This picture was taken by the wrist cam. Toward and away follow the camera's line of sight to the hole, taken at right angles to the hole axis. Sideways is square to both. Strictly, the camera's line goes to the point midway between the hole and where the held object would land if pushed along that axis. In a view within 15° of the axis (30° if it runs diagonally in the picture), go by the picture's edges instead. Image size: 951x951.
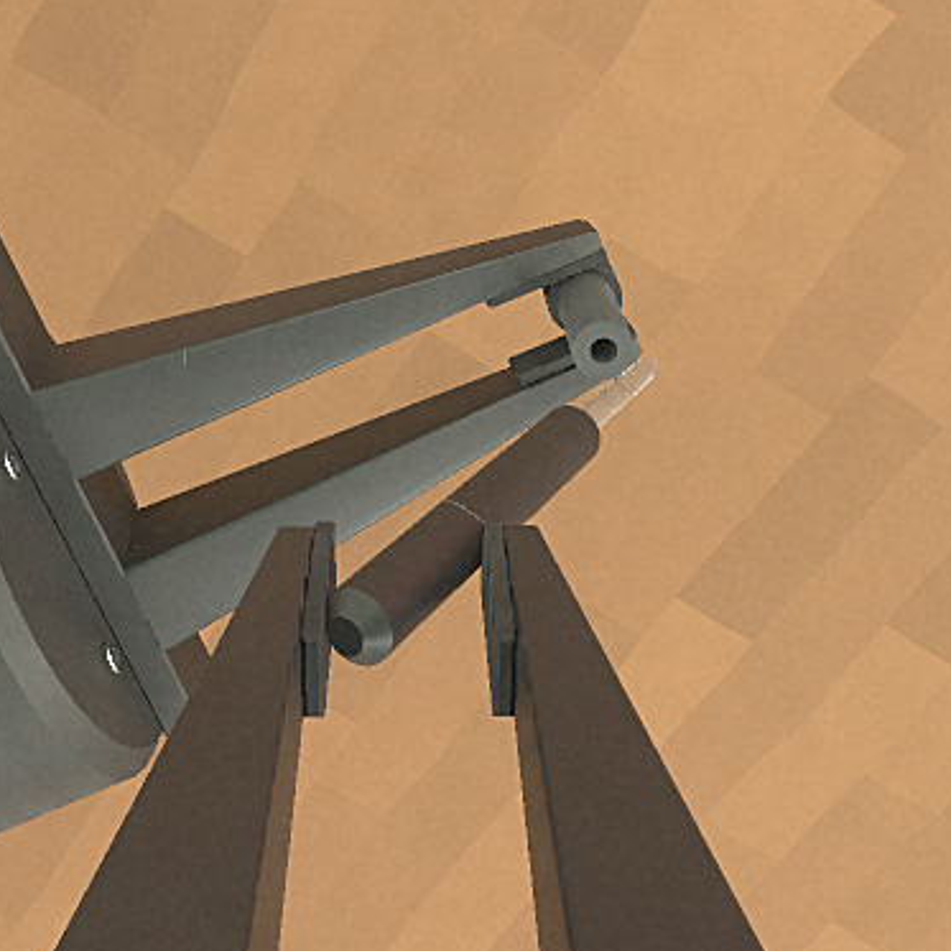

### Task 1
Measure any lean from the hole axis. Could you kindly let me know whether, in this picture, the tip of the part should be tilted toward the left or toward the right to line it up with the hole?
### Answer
The tip should be tilted toward the left.

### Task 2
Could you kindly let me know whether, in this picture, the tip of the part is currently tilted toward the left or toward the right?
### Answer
The tip is tilted toward the right.

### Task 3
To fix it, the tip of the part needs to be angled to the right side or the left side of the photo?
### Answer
It needs to be angled to the left side.

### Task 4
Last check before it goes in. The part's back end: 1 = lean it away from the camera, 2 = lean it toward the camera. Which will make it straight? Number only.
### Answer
1

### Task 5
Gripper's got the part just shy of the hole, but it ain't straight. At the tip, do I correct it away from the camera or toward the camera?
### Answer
Toward

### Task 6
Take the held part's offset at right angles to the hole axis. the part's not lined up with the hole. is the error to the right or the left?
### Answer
to the right
